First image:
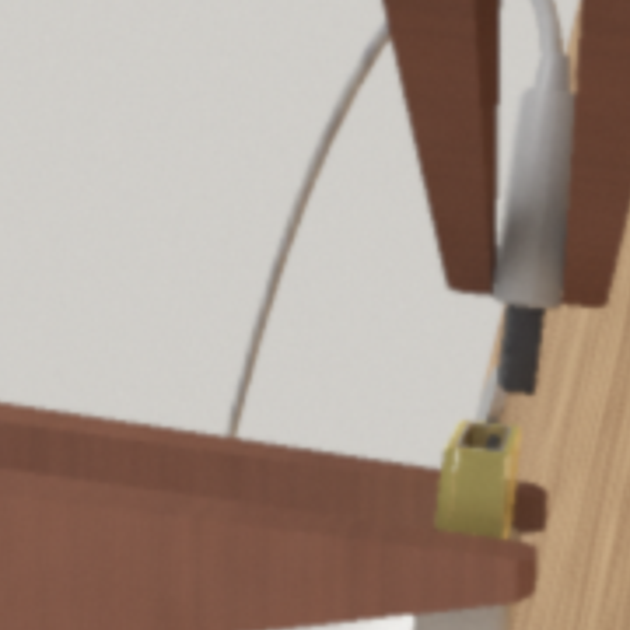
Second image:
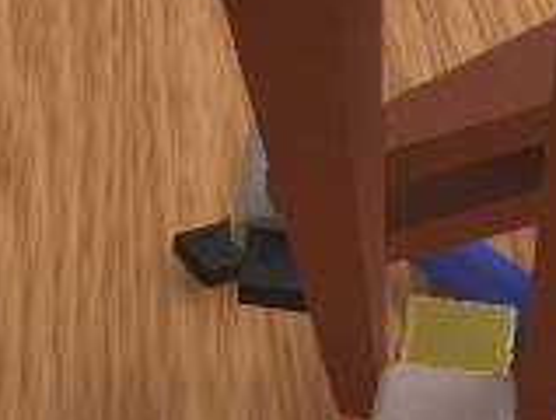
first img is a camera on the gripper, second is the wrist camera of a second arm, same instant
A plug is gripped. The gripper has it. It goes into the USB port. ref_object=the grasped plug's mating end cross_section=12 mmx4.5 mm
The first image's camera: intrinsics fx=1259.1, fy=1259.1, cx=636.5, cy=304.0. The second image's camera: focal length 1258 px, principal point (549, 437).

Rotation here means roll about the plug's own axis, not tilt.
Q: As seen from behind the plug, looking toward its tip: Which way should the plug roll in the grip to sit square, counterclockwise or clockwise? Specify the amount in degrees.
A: clockwise, 9°

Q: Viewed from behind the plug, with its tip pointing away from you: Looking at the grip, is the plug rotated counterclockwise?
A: yes

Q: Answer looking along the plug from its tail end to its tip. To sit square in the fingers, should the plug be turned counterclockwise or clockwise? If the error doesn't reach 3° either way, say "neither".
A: clockwise
